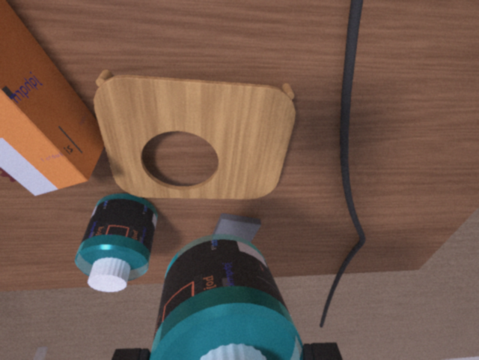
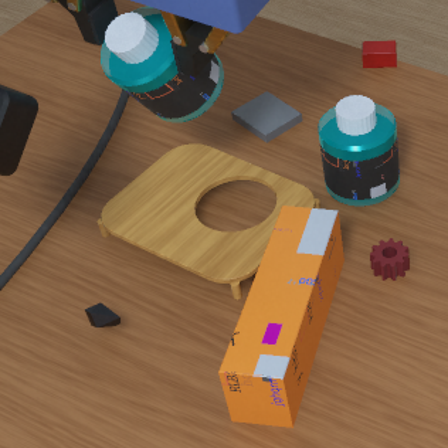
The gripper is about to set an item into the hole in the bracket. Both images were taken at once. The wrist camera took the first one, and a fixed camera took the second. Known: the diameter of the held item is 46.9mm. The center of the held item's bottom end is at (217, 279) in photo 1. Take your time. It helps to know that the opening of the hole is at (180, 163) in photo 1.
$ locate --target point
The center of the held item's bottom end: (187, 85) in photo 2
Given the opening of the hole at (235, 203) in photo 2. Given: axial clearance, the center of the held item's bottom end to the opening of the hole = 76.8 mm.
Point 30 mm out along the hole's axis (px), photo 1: (176, 197)
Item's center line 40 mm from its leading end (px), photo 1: (226, 351)
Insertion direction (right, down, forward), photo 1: [-0.09, -0.69, 0.72]
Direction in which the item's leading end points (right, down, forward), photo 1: [-0.17, -0.25, 0.95]
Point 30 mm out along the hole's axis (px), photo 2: (227, 165)
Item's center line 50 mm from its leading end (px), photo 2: (137, 42)
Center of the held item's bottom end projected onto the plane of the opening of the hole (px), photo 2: (211, 186)
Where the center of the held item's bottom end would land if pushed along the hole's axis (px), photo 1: (215, 169)

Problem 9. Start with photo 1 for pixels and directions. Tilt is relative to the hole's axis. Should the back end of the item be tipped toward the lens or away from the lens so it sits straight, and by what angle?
Away from the lens, 29°

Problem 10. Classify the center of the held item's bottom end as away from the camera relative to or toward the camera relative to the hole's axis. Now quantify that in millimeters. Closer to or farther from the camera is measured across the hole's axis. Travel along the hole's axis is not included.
Away, 3.3 mm

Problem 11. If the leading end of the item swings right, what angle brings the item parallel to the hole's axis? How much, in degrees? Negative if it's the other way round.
+1
